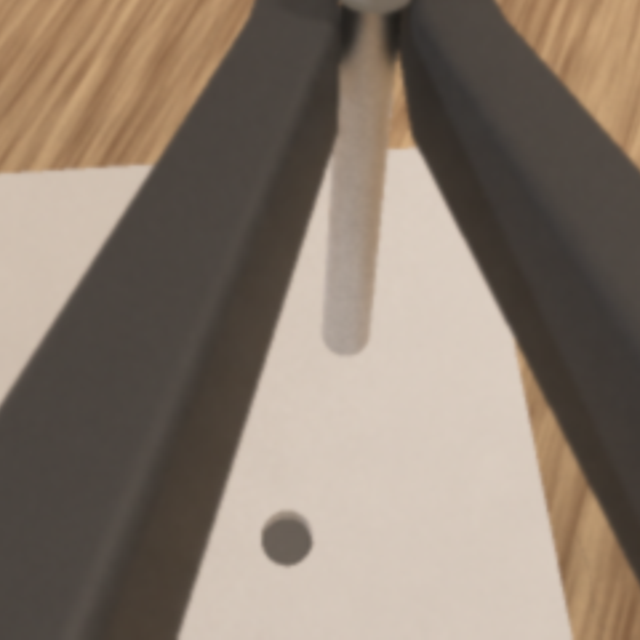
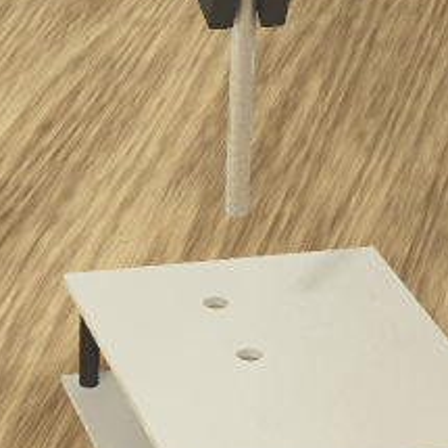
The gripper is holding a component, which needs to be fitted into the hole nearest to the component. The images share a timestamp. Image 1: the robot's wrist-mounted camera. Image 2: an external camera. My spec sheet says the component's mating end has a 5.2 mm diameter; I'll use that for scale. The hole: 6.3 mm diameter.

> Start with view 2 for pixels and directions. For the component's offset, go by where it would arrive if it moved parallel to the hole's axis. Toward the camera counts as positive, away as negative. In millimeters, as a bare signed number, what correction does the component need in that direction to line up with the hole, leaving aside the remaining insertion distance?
-6.0

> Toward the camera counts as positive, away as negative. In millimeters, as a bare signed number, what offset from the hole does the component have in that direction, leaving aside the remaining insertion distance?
6.0

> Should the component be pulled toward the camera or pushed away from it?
pushed

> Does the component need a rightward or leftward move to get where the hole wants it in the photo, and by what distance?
Rightward, 4.3 mm

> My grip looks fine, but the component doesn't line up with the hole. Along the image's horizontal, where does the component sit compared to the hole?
To the left of it.

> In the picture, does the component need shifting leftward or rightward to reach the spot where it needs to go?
It needs shifting rightward.
